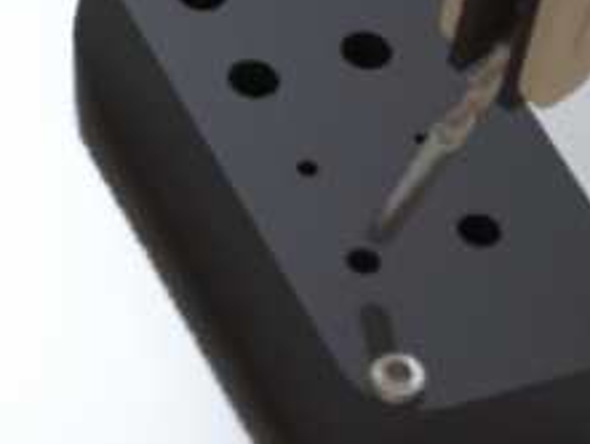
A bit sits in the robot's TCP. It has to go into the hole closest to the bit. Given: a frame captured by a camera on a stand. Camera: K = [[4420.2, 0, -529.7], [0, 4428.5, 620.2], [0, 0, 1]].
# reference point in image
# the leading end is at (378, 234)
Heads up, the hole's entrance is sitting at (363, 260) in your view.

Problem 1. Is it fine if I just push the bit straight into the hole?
No. Tilt the bit's tail end 9 deg to the left and 13 deg away from the viewer, pivoting on its leading end. Shift the bit 1 mm to the left and 2 mm away from the viewer. Then guide it straight in.
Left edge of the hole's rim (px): (347, 256)
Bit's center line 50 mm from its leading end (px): (510, 43)
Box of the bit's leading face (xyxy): [363, 221, 393, 248]
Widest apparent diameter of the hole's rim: 33 px
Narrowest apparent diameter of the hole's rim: 24 px
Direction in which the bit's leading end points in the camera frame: [-0.11, 0.35, 0.93]
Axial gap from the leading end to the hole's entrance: 7 mm
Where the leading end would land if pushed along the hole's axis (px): (367, 271)
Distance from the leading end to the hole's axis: 2 mm
